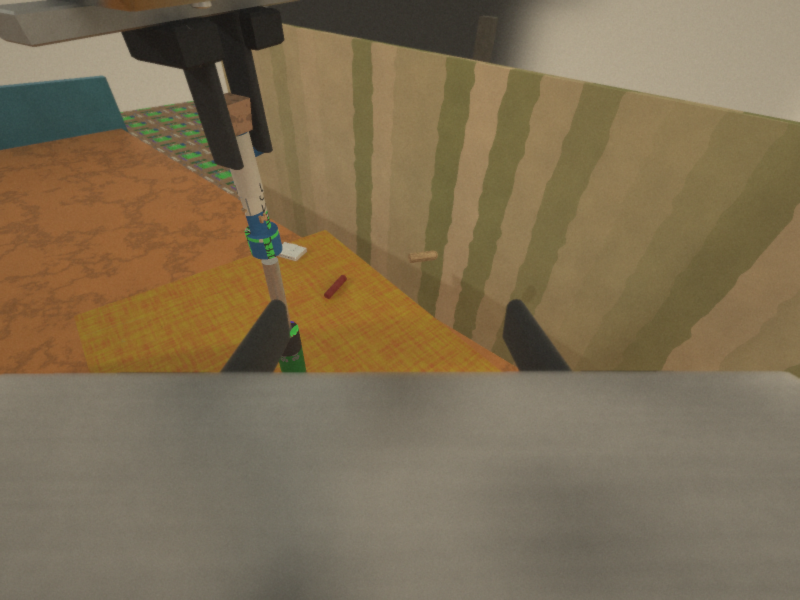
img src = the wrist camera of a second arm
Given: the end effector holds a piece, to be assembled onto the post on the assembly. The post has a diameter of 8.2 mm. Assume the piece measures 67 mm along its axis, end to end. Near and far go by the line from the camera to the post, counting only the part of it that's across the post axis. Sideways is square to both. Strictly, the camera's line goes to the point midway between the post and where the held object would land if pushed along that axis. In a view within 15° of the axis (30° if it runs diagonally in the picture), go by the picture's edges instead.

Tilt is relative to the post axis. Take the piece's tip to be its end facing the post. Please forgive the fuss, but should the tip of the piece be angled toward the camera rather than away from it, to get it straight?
Yes

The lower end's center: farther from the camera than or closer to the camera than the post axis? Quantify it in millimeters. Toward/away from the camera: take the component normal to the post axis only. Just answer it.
Closer, 4.1 mm

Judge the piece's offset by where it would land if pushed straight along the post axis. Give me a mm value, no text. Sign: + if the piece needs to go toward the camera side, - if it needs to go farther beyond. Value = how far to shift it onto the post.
-4.1

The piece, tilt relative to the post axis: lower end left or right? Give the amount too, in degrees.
Right, 3°

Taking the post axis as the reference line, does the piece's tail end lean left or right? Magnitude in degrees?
Left, 3°
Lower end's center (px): (267, 250)
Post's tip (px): (269, 260)
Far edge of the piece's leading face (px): (265, 241)
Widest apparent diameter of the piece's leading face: 32 px
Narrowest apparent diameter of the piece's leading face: 18 px
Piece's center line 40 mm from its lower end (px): (245, 172)
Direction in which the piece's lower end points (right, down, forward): [-0.04, 0.70, 0.71]
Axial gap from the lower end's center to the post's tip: 8.8 mm
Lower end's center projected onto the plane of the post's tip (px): (270, 264)
